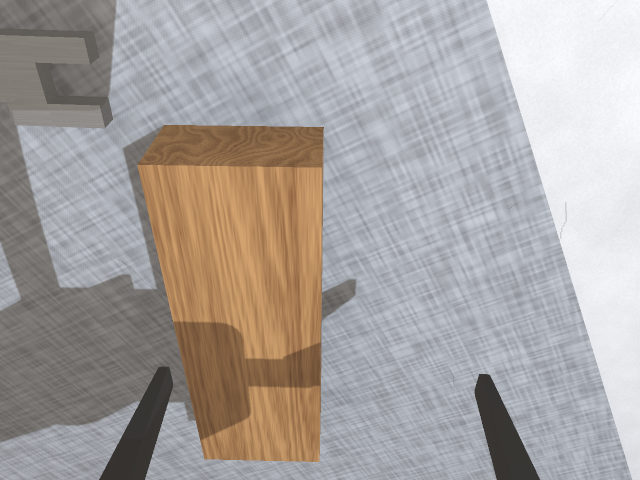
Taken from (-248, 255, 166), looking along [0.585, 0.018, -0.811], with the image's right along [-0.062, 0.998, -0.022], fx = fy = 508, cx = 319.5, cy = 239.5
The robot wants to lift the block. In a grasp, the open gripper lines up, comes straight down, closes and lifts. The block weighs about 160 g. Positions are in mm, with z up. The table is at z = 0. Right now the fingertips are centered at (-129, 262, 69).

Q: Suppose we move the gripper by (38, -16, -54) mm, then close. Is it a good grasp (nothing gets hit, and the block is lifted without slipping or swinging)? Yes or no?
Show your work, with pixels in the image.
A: Open fingertips: (176, 328) and (387, 333)
Their height above the table: 15 mm
Way in: clear.
The fingers overlap it by 15 mm from their tips.
Width at the pads: 55 mm
Once gripped, the pads press on it head-on.
Weight: about 160 g
Center of mass: (254, 320), 6 mm horizontally from the middle of where it's gripped
The pads can hold that.
Answer: Yes
